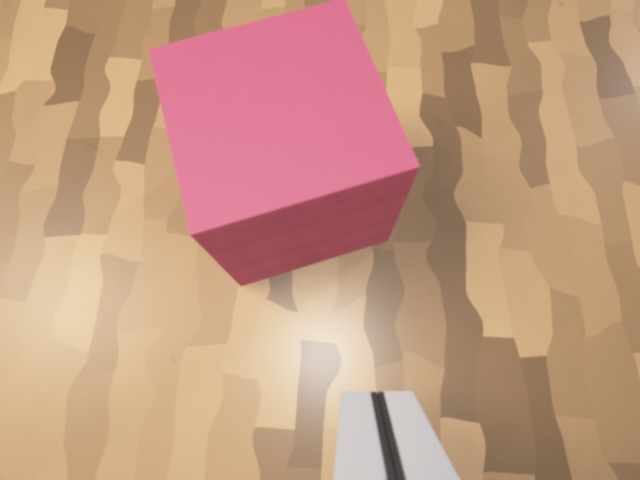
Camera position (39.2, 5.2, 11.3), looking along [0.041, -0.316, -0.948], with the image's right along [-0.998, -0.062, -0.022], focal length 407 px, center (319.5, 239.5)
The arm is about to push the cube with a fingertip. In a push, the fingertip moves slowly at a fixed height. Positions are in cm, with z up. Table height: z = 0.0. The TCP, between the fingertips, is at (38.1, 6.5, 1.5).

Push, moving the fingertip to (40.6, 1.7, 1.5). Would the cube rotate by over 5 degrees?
Yes

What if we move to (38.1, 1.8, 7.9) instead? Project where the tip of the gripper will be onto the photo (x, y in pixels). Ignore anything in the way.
(450, 38)
